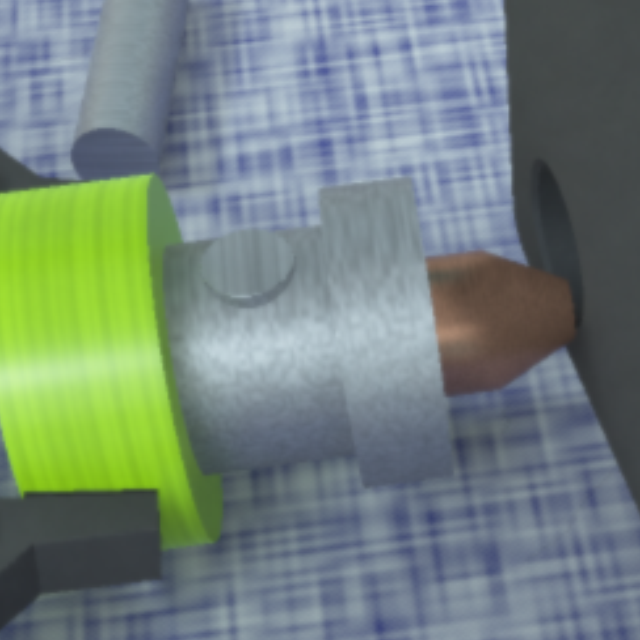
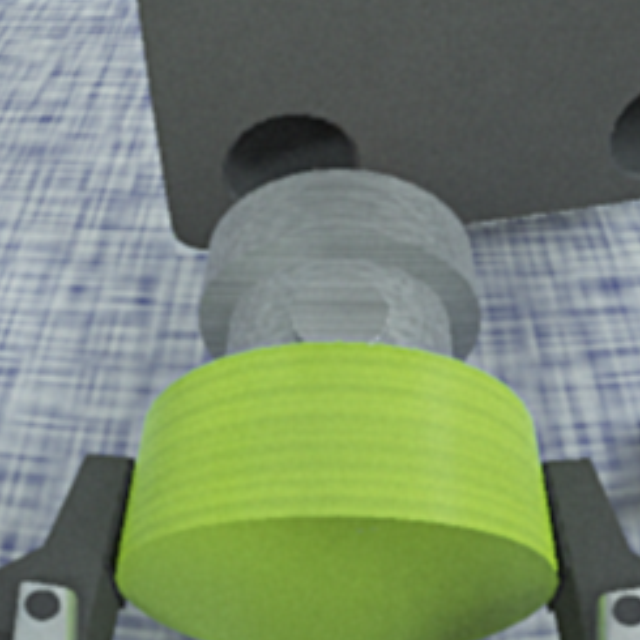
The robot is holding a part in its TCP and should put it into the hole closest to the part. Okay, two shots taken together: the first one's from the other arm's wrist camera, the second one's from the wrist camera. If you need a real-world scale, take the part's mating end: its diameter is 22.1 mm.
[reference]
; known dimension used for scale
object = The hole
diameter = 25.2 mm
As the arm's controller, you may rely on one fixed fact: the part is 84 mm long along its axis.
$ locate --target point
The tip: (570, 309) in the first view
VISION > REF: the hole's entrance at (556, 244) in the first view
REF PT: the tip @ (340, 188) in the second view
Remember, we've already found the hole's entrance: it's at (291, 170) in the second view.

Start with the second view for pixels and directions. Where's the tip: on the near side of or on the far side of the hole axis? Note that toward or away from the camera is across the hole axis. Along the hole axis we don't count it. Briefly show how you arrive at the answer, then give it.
The second view: tip at (340, 188), hole at (291, 170)
The first view: tip at (570, 309), hole at (556, 244)
Let g be the gap along the axis, d the offset away from the second view's camera, and s the offset to the right in the second view
s ≈ 8.7 mm
In the second view it looks 5.1 mm out along the axis: 0.64 g + 0.77 d - 0.03 s = 5.1
In the first view it looks 0.2 mm out along the axis: 0.98 g + 0.13 d - 0.17 s = 0.2
Solving: g = 0.9 mm, d = 6.2 mm
Answer: Far side

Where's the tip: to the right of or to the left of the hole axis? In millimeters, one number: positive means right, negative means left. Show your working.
Tip at (340, 188), hole at (291, 170)
Gap along the axis ≈ 0.9 mm
Pushed straight in, it lands at (340, 185)
Its miss has a component of 44.7 px right
Scale that way ≈ 5.11 px/mm
Offset = 44.7 / 5.11 = 8.7 mm
Answer: 8.7

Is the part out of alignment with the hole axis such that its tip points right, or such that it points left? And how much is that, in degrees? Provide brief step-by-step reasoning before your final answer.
Tip at (340, 188)
50 mm back along its center line: (338, 401)
If it were straight, that would be at (389, 395)
The difference has a component of 50.9 px left
At about 6.52 px/mm, that's 50.9 / 6.52 = 7.8 mm
Its tail end leans asin(7.8 / 50) = 9° that way, so its tip points right
Answer: 9° right
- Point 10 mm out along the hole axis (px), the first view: (496, 258)
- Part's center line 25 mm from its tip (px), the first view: (412, 330)
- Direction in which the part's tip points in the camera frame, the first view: [0.99, -0.14, 0.05]
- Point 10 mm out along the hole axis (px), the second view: (297, 204)
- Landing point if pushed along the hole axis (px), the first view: (575, 308)
